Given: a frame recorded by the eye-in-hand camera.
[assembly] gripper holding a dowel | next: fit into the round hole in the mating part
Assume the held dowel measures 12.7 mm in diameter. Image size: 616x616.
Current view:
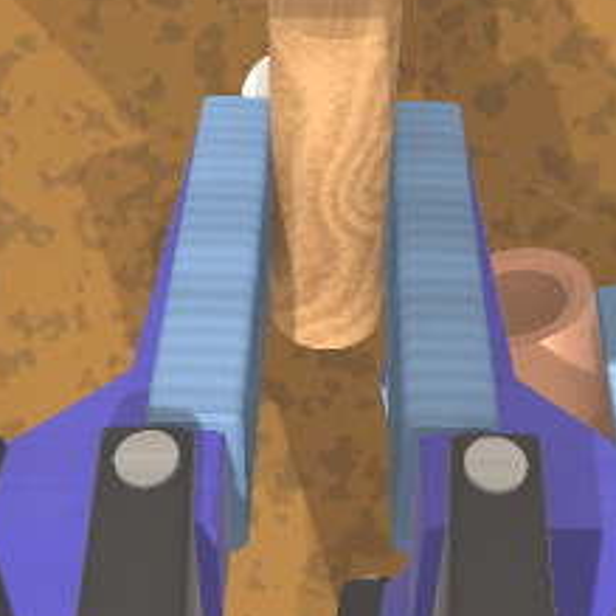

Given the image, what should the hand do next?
Swing the dowel's tail end 14.7 degrees left and 11.8 degrees to the far side, pivoting on its leading end. Shift the dowel 21.9 mm right and 1.9 mm to the far side. Then guide it straight in.

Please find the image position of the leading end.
[326, 308]

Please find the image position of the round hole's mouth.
[511, 295]

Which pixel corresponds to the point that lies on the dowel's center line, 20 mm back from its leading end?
[330, 178]

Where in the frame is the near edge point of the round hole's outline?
[524, 327]

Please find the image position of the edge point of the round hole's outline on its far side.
[500, 265]

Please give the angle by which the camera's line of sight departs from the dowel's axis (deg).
43.4

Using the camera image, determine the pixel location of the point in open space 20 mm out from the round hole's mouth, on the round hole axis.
[481, 156]

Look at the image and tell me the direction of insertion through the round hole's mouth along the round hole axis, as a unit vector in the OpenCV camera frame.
[0.23, 0.85, 0.48]

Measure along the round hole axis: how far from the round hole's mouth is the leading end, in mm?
6.6 mm

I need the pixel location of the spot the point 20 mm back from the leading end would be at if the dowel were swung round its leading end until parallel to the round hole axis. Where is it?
[279, 165]

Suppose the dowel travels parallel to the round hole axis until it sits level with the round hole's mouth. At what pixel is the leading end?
[340, 351]
